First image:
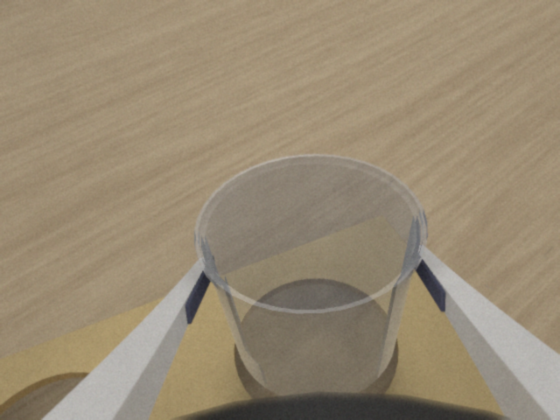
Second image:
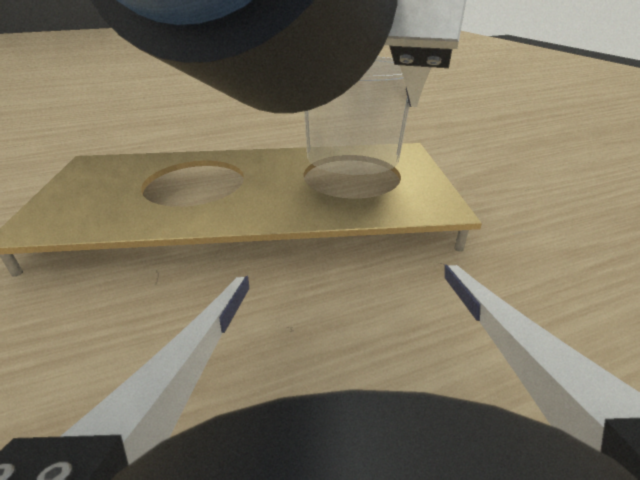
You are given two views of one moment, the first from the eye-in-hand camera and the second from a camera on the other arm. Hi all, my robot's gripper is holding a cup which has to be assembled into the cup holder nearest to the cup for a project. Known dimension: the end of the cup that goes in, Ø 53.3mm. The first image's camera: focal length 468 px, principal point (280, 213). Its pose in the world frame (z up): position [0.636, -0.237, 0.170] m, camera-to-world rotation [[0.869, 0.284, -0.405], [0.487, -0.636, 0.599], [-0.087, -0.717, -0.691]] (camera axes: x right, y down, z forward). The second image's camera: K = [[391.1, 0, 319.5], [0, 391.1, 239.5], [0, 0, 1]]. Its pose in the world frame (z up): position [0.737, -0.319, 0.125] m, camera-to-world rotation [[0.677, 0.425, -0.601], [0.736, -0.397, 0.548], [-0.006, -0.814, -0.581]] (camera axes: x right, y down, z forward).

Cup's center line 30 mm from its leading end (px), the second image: (356, 103)
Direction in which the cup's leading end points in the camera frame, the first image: [0.08, 0.75, 0.66]
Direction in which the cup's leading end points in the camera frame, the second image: [-0.01, 0.84, 0.55]
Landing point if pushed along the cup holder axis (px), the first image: (316, 346)
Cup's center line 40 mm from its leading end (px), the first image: (309, 243)
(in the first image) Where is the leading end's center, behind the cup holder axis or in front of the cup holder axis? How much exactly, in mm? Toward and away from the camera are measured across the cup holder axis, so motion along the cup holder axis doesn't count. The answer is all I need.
In front, 1.3 mm
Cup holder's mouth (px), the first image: (314, 343)
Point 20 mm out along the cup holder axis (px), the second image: (353, 142)
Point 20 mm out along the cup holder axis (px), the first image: (312, 311)
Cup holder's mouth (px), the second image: (351, 174)
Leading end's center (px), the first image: (314, 327)
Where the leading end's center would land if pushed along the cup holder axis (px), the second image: (352, 175)
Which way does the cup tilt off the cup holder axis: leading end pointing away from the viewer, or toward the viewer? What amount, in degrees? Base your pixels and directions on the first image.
Toward, 3 degrees
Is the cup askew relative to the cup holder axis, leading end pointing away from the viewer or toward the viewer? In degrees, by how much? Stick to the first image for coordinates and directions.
Toward, 3 degrees
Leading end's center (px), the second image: (352, 156)
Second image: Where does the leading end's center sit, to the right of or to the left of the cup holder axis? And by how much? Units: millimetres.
Right, 0.1 mm
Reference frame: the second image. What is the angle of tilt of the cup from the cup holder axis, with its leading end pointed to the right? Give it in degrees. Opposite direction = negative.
-1
